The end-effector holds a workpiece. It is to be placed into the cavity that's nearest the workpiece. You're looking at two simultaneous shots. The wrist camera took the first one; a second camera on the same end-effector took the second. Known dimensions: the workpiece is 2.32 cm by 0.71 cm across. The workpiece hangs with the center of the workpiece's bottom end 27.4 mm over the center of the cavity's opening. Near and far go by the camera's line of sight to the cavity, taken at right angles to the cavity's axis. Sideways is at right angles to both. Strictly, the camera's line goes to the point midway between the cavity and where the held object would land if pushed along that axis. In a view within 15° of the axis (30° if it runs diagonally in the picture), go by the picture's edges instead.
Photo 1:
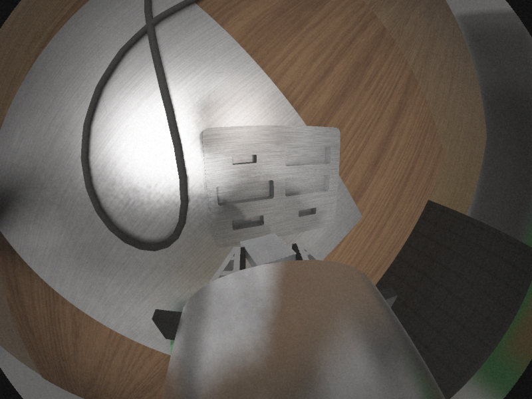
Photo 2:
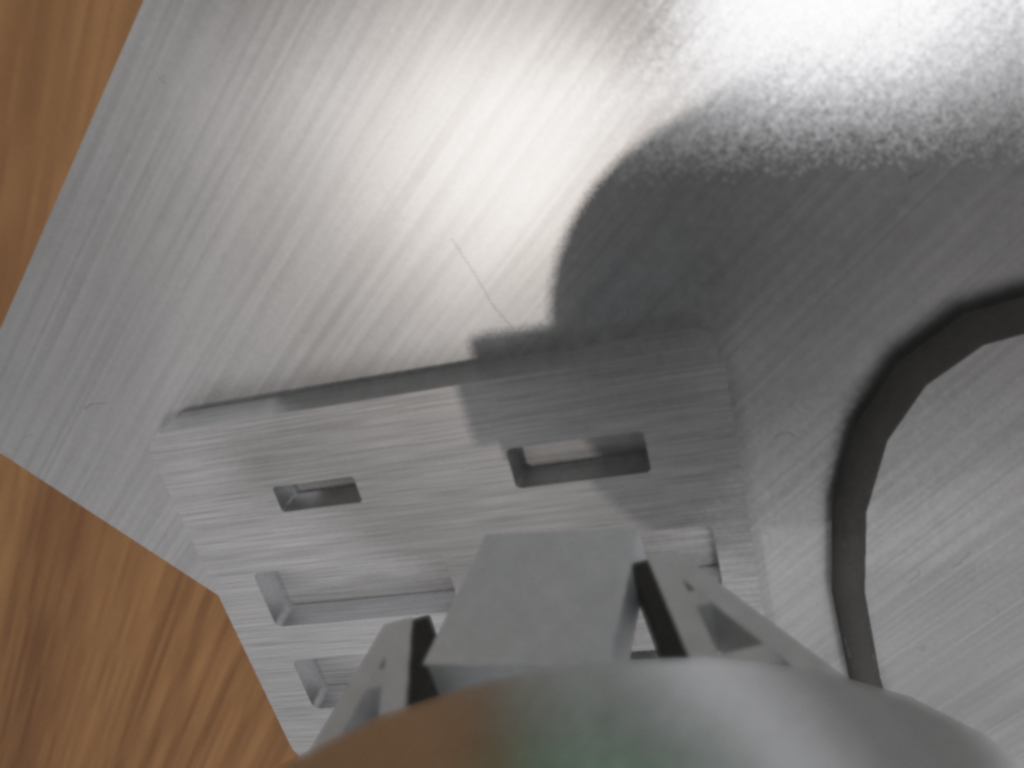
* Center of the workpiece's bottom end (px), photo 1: (258, 242)
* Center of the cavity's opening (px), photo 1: (248, 222)
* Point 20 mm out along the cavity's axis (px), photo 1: (255, 234)
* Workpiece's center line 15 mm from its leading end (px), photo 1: (268, 254)
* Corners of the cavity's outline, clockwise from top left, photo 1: (231, 220), (263, 215), (263, 224), (232, 230)
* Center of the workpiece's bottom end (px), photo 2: (564, 550)
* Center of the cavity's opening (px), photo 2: (577, 460)
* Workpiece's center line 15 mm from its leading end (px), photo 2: (540, 622)
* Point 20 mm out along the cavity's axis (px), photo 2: (565, 527)
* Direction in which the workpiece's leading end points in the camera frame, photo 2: [0.26, -0.44, 0.86]
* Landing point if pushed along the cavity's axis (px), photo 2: (581, 454)
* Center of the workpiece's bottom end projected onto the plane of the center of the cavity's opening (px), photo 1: (247, 224)

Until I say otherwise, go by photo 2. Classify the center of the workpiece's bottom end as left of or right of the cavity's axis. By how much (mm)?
0.4 mm right

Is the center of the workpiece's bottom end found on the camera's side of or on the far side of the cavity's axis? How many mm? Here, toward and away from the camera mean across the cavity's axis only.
1.3 mm to the camera's side

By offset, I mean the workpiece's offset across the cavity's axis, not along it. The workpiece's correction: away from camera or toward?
Away from the camera.

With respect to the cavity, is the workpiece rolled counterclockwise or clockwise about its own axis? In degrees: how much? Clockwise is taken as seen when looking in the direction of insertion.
0°

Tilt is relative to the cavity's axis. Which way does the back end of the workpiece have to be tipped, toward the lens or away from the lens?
Toward the lens

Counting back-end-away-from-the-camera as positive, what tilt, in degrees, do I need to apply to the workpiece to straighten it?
-2 degrees

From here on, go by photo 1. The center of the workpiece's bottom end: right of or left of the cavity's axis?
Left
